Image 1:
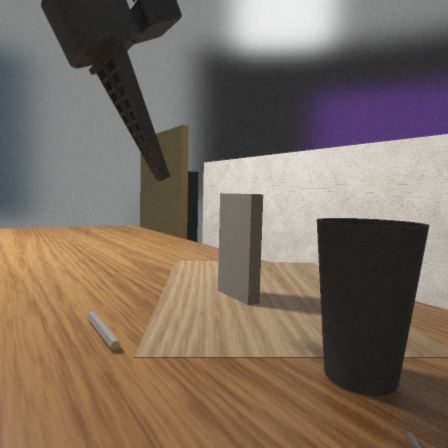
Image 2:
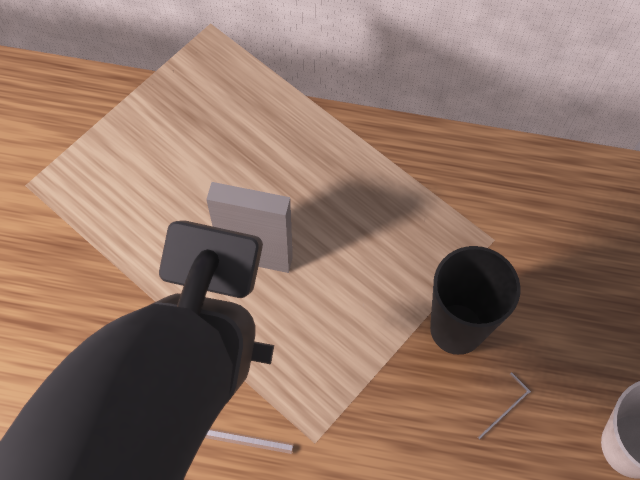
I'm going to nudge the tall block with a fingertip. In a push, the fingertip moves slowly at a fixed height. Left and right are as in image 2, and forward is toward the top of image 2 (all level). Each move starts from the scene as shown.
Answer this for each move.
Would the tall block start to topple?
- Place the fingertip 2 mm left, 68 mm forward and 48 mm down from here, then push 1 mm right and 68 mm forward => Yes.
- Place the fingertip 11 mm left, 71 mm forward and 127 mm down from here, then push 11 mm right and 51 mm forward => No.
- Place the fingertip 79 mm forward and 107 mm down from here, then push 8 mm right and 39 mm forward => Yes.
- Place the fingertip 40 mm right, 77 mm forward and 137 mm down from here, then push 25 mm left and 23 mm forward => No.
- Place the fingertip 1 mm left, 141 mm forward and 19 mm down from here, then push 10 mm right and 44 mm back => Yes.
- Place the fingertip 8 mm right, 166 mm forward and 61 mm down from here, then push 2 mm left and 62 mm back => Yes.
